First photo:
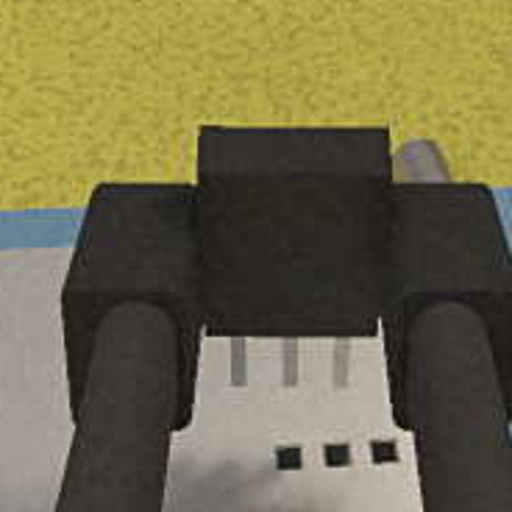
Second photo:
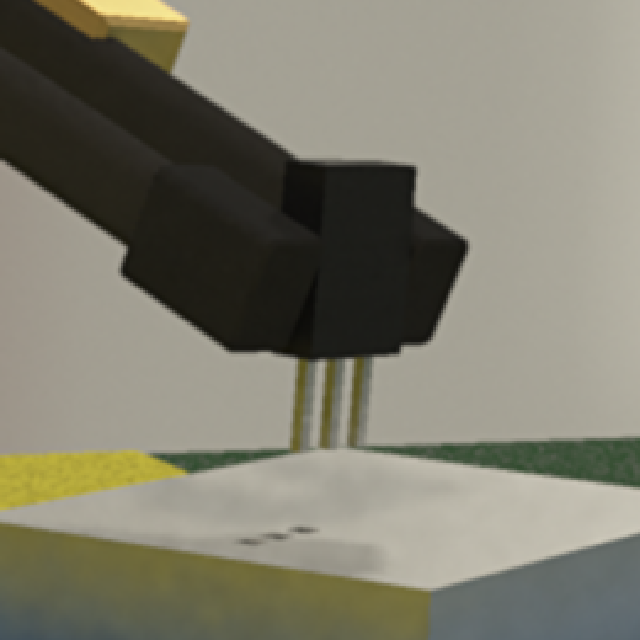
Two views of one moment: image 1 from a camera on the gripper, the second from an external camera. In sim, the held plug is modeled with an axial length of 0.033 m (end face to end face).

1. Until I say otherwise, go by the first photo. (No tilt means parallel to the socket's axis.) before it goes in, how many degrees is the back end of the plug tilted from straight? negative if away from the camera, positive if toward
-2°
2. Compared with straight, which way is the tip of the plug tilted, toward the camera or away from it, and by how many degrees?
Toward the camera, 2°
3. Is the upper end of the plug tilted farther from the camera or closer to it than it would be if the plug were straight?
farther
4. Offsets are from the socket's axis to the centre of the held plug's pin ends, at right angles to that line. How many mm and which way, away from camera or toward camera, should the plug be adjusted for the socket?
2.0 mm toward the camera.
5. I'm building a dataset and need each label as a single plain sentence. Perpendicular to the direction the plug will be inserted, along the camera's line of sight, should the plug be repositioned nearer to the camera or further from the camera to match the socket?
It should be repositioned nearer to the camera.
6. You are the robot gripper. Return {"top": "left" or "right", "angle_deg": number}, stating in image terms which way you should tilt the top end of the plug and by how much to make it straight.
{"top": "right", "angle_deg": 2}
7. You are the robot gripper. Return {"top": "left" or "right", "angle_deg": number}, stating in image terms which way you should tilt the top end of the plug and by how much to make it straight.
{"top": "right", "angle_deg": 2}
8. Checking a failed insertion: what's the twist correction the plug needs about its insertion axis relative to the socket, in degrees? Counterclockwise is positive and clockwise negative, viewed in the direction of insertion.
6°
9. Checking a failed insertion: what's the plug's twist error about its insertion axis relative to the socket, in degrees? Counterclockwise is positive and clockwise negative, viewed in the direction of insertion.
-6°
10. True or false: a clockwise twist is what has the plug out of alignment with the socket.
True
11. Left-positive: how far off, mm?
5.7 mm
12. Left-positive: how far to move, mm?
-5.7 mm
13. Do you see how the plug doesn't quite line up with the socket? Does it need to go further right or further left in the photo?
It needs to go further right.
